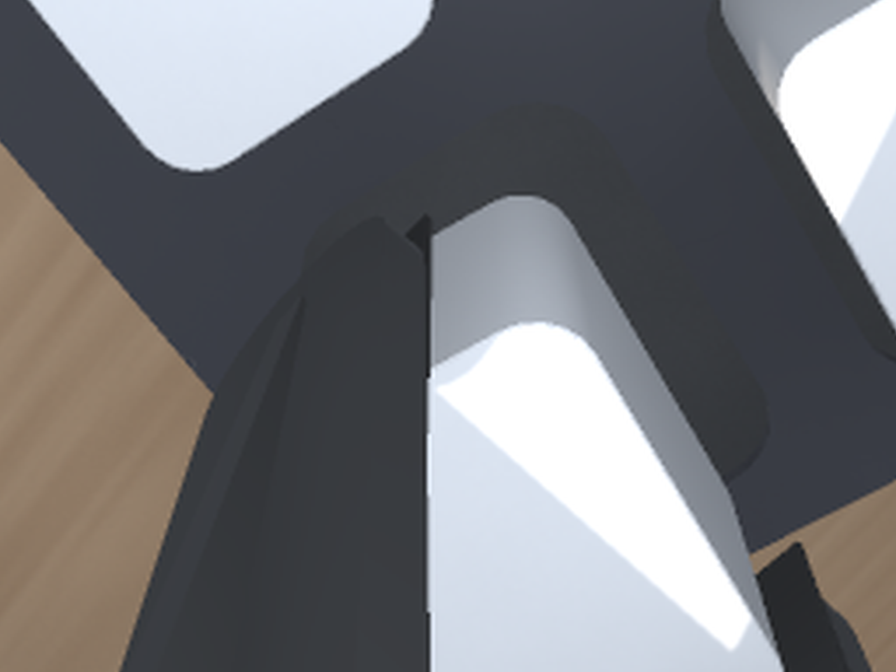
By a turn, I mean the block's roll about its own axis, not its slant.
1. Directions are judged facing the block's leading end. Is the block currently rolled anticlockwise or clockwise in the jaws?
anticlockwise
